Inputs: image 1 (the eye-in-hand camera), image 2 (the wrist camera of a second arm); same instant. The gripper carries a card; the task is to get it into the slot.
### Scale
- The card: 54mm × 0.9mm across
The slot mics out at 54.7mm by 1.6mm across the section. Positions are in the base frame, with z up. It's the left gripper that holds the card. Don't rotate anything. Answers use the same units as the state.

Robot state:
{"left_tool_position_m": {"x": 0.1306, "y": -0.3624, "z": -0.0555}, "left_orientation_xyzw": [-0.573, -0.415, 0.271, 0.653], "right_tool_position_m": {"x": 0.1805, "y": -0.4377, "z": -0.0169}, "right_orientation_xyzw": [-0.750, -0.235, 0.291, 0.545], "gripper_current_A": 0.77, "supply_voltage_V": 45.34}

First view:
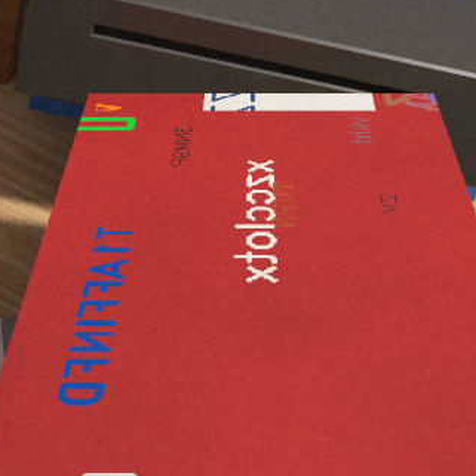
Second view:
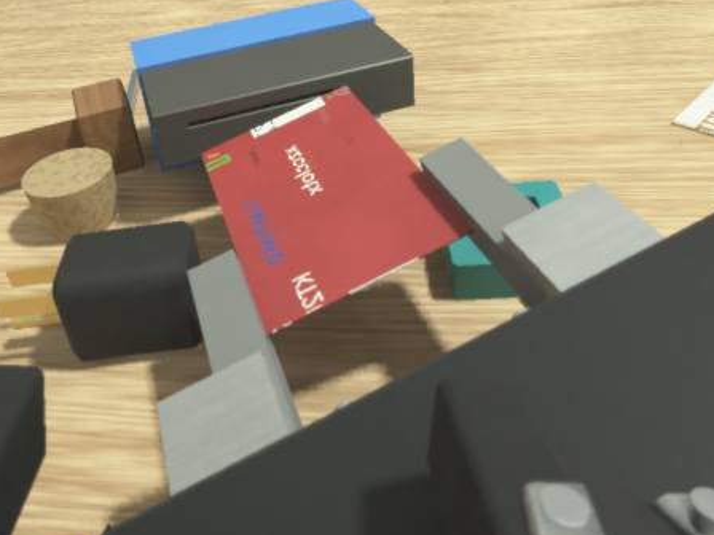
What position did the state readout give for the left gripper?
{"x": 0.1306, "y": -0.3624, "z": -0.0555}
